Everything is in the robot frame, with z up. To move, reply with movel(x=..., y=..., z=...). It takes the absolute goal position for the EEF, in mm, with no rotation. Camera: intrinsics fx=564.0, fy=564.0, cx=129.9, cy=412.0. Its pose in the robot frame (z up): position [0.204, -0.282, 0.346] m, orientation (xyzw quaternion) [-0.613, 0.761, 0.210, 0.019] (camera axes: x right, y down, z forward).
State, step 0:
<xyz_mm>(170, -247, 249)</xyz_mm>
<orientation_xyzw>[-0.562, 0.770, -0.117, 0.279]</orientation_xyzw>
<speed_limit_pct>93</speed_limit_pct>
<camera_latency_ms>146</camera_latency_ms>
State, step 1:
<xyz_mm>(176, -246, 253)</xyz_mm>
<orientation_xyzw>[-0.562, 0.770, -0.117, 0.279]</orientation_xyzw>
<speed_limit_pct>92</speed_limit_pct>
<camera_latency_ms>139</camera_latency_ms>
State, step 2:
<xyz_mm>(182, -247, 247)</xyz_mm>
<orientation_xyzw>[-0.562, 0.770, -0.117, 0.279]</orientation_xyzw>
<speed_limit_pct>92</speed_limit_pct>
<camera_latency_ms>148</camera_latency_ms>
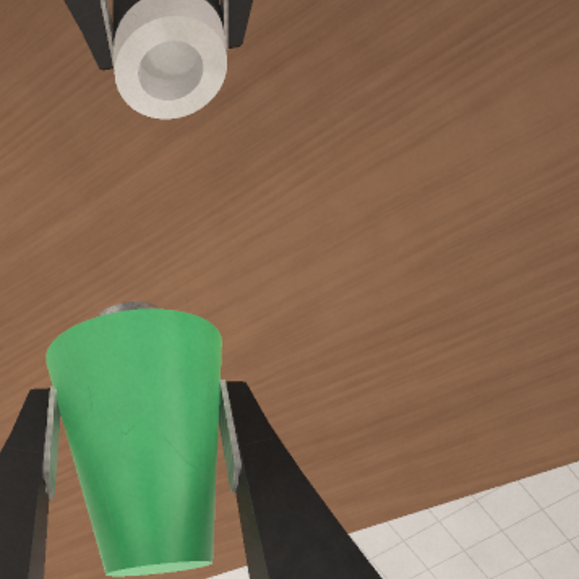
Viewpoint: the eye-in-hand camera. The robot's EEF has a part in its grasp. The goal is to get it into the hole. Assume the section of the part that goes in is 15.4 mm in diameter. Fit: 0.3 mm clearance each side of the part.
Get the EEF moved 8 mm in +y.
movel(x=182, y=-239, z=247)
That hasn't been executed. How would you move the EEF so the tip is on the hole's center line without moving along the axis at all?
movel(x=178, y=-258, z=242)
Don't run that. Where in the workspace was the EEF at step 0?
(170, -247, 249)
